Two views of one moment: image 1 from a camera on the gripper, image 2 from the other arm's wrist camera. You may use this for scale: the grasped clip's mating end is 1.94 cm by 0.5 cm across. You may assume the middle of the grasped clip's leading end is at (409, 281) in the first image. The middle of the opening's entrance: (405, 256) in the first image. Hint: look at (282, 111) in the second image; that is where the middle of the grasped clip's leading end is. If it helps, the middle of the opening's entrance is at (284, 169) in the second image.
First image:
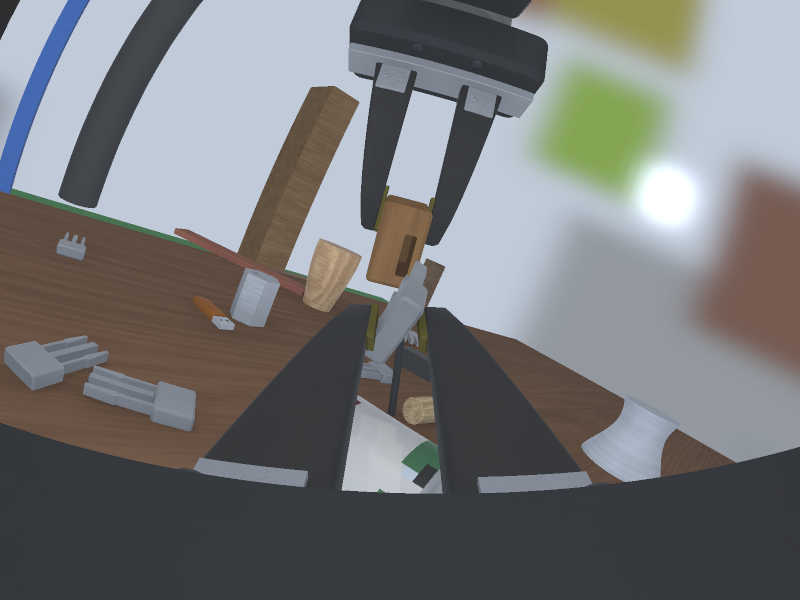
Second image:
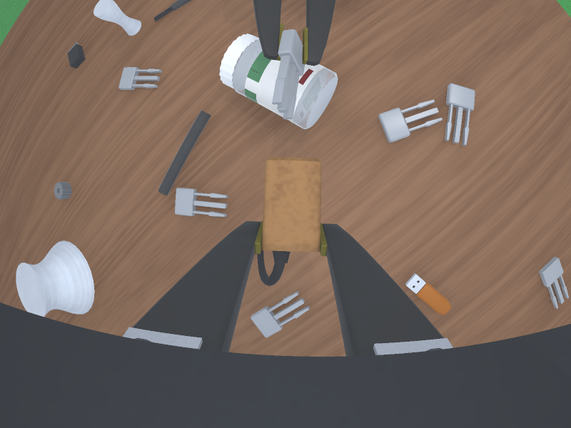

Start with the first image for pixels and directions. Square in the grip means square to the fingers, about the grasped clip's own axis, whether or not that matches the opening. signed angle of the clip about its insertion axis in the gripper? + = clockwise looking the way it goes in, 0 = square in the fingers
+32°
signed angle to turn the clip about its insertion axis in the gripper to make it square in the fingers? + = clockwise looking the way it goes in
-32°
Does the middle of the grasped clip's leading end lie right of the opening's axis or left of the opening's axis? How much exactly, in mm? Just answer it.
1 mm right
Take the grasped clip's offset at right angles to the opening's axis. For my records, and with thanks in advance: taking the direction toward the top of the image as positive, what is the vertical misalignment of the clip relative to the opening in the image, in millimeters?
-3 mm
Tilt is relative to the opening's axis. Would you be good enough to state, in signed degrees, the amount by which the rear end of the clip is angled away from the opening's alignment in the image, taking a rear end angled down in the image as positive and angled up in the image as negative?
+2°
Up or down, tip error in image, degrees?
Up 2°
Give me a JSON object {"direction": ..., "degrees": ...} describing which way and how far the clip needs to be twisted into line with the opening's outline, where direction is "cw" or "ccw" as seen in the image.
{"direction": "ccw", "degrees": 19}
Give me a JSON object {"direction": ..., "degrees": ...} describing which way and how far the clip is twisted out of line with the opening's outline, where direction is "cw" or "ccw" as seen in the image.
{"direction": "cw", "degrees": 19}
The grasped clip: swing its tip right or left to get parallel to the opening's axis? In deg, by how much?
7° left
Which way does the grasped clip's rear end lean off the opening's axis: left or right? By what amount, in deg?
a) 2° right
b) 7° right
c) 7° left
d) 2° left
c
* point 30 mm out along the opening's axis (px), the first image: (406, 274)
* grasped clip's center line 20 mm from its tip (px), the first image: (403, 299)
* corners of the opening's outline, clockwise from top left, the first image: (405, 234), (417, 237), (406, 278), (394, 275)
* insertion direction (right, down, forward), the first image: [0.01, -0.33, 0.94]
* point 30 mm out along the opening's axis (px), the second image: (286, 111)
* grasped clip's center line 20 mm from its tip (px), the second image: (288, 79)
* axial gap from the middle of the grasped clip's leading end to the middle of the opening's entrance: 31 mm
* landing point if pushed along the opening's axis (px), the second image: (280, 170)
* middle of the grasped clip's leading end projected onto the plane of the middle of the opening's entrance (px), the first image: (408, 261)
